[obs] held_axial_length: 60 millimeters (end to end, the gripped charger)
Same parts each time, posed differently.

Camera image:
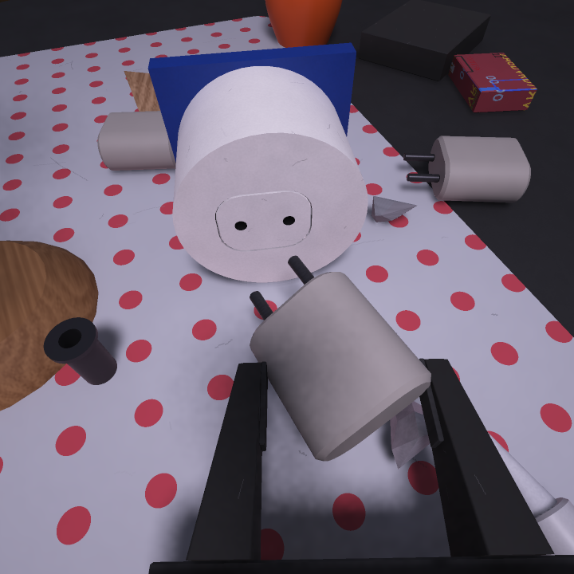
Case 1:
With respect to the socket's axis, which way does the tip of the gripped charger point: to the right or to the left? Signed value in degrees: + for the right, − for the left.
-23
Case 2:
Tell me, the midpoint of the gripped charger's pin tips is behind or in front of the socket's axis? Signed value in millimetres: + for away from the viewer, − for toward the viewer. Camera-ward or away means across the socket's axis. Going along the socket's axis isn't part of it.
+3
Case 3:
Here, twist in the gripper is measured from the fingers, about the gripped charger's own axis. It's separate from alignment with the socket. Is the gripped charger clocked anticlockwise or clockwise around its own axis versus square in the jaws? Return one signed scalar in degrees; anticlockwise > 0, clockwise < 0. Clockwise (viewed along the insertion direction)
+30
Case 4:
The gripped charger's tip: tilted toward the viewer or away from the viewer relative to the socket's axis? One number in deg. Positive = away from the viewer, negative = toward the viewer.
-2
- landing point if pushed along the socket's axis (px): (266, 228)
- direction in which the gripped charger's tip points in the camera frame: [-0.51, -0.70, 0.51]

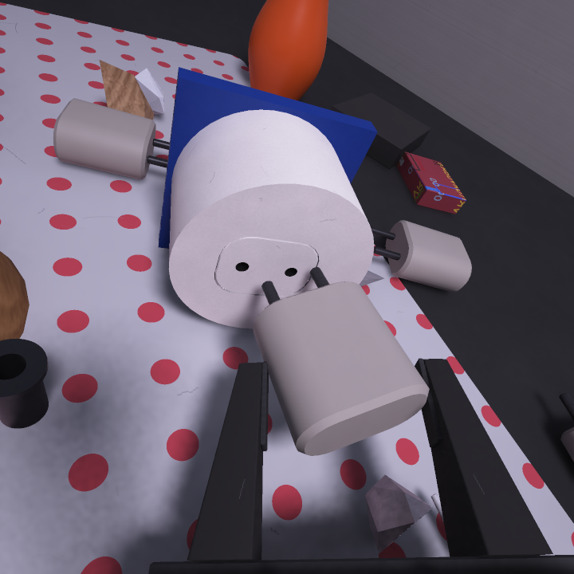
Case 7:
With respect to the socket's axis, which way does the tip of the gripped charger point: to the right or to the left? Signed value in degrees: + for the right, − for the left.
-10
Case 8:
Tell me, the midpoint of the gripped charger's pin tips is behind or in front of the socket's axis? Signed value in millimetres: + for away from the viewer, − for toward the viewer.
+4
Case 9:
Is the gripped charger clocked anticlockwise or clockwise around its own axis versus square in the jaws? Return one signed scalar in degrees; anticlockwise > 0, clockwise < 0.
+1
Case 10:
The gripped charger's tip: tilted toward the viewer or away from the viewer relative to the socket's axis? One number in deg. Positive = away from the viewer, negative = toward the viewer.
+1
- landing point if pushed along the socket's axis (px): (289, 271)
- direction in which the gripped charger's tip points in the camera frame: [-0.34, -0.70, 0.63]

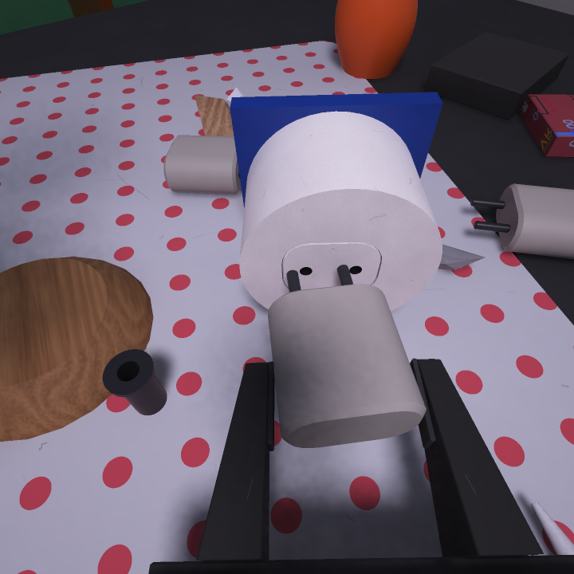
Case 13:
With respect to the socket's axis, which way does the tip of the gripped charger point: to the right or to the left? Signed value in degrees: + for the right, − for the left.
-6
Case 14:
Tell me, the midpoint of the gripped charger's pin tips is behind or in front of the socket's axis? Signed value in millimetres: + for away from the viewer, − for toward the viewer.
-3
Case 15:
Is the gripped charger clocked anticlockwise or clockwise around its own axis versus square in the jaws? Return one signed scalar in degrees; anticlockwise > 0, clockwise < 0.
0
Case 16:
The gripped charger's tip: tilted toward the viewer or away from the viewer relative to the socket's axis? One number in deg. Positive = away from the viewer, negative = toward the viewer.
+1
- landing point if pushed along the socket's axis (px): (316, 266)
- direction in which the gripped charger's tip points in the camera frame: [-0.12, -0.76, 0.63]

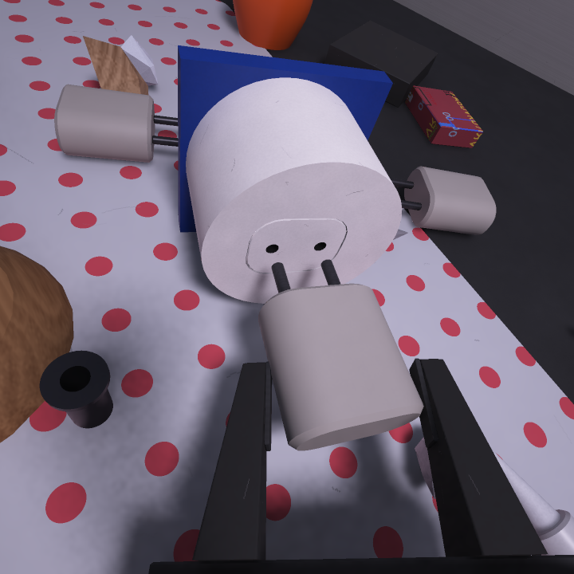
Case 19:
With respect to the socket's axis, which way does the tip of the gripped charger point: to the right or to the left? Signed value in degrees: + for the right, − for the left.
0
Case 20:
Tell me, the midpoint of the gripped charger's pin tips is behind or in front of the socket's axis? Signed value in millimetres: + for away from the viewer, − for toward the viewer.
0
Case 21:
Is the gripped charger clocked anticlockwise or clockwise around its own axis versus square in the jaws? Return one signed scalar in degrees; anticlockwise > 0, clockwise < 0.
-15
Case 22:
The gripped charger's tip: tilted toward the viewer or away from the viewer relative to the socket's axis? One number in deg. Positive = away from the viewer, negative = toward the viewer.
0
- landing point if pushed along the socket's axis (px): (296, 248)
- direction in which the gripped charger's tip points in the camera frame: [-0.25, -0.82, 0.51]
